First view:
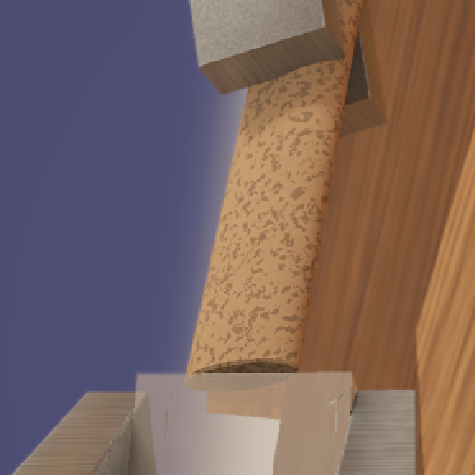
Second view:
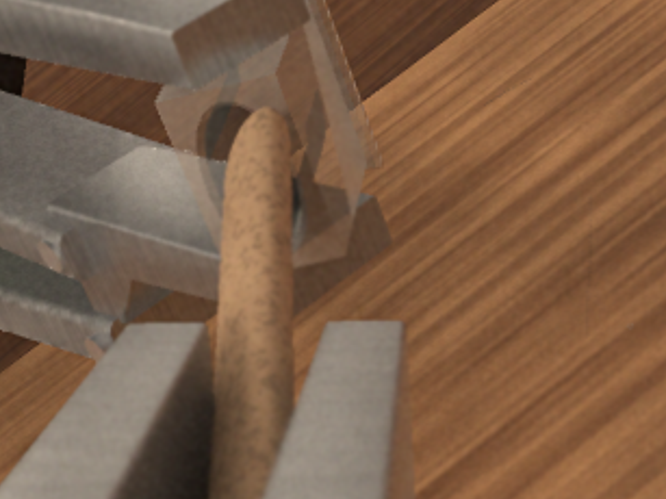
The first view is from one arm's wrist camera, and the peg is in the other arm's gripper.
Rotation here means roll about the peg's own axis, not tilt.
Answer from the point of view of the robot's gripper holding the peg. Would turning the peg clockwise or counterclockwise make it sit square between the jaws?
Counterclockwise
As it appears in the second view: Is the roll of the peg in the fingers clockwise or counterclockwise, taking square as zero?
Clockwise
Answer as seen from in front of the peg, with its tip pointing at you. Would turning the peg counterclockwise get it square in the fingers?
No
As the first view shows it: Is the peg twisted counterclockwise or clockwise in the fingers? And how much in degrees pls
Counterclockwise, 15.5°
